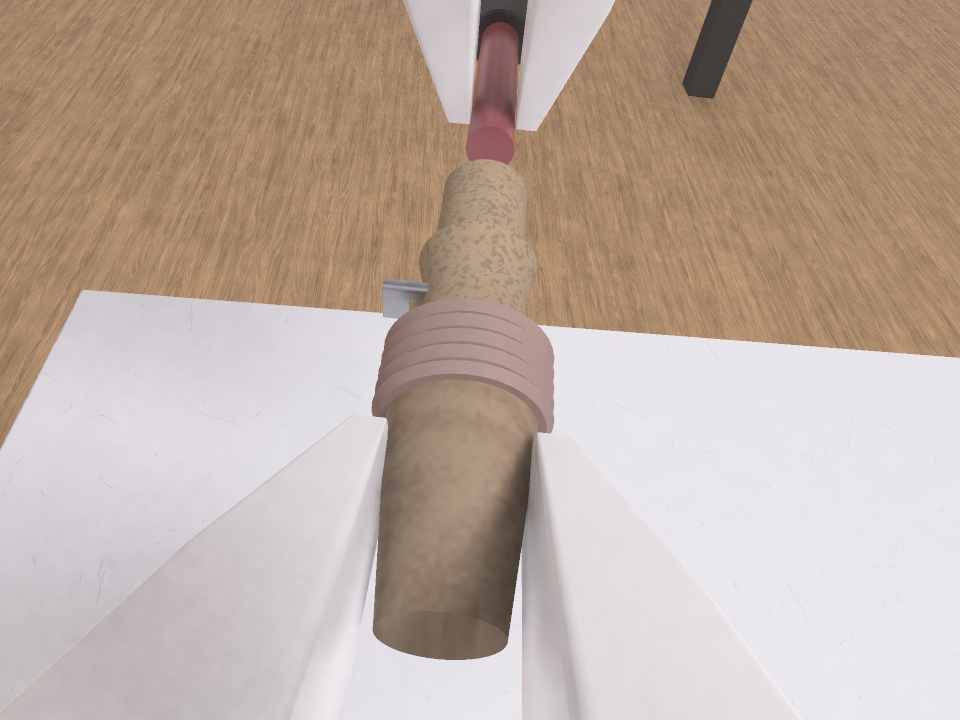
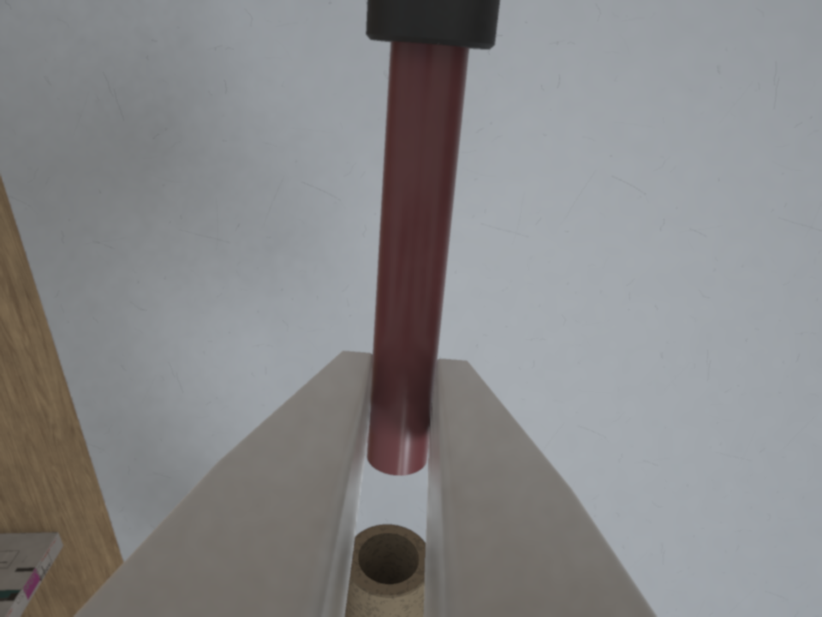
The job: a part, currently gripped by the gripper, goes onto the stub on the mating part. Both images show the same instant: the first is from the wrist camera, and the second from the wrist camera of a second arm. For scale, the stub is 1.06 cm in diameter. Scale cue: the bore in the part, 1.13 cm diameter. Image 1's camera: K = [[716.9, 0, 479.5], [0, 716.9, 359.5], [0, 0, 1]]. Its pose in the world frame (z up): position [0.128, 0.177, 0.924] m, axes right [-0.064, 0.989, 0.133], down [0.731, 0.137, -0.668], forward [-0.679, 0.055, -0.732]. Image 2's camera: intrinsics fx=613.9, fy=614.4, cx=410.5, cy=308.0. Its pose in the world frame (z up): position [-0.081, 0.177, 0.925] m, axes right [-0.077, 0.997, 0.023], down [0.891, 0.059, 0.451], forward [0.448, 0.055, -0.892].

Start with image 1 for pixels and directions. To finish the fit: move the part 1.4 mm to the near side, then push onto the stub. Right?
Not yet. That move goes the wrong way. Swing the part's back end 6.7° to the near side, pivoting on its leading end. Shift the part 1.4 mm to the far side. Then push it straight on.
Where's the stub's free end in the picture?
[489, 149]
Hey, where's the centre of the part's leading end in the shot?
[485, 194]
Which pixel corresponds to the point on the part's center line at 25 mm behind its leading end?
[476, 283]
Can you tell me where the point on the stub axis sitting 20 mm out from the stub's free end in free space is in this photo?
[485, 196]
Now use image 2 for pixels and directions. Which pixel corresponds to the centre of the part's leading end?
[388, 557]
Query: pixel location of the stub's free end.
[397, 456]
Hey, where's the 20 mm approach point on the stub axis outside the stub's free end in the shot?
[389, 545]
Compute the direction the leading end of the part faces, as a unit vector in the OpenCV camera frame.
[0.08, -0.87, -0.49]
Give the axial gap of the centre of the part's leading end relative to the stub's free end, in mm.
21.5
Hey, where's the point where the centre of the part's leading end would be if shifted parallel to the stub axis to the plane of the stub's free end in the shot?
[396, 461]
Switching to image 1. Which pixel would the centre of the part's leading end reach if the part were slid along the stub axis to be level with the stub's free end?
[490, 143]
